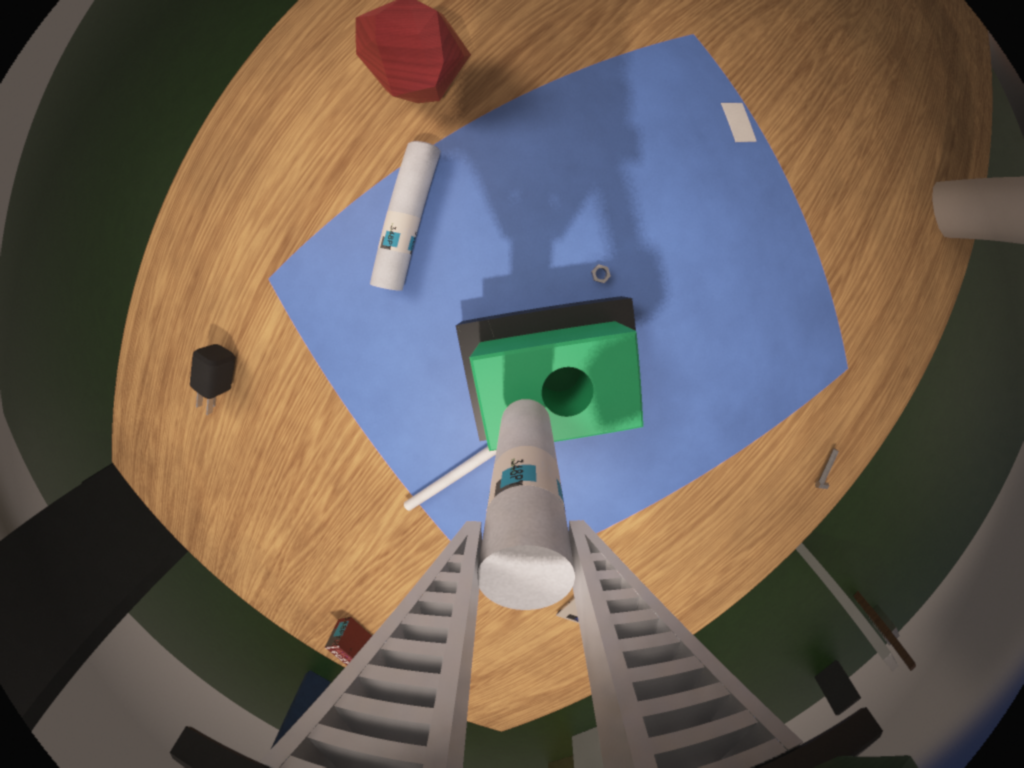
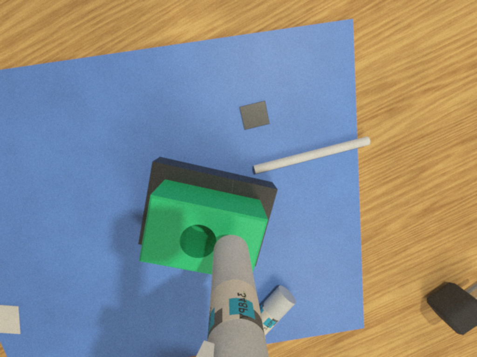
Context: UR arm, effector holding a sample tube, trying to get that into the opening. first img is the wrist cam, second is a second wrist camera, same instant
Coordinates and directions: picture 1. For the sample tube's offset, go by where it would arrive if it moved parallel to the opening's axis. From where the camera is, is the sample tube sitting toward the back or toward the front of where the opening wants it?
back
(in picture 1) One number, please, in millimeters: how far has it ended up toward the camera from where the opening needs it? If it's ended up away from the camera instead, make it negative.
-4.7 mm
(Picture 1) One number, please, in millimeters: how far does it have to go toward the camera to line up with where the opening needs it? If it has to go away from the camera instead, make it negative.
+4.7 mm
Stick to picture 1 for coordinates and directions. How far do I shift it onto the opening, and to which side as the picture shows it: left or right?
19.5 mm to the right
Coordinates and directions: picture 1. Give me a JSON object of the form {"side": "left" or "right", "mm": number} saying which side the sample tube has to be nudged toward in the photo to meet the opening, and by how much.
{"side": "right", "mm": 19.5}
